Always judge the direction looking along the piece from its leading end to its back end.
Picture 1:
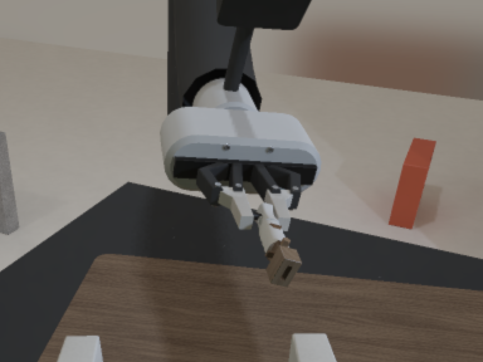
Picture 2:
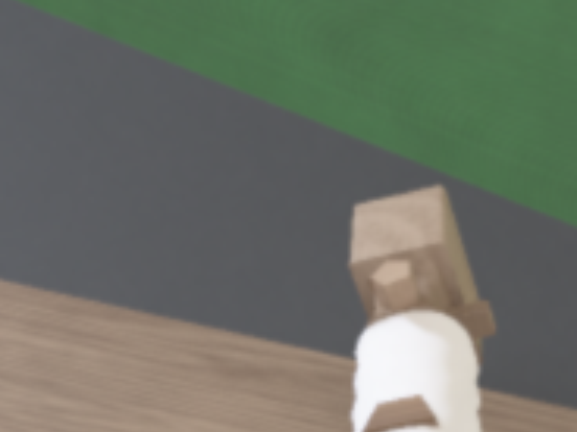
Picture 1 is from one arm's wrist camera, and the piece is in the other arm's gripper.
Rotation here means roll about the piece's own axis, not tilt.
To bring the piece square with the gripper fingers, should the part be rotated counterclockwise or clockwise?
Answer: Counterclockwise
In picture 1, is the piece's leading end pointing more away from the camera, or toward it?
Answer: Toward
